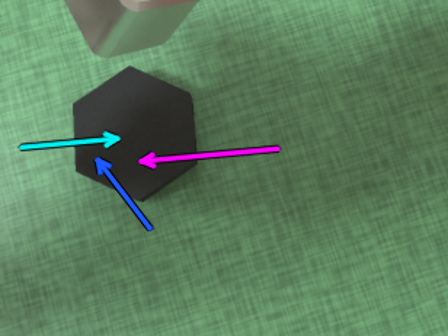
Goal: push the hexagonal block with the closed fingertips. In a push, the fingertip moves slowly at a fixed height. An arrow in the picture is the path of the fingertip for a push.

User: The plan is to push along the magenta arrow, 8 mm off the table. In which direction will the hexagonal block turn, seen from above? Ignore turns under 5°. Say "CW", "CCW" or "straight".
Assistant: CW
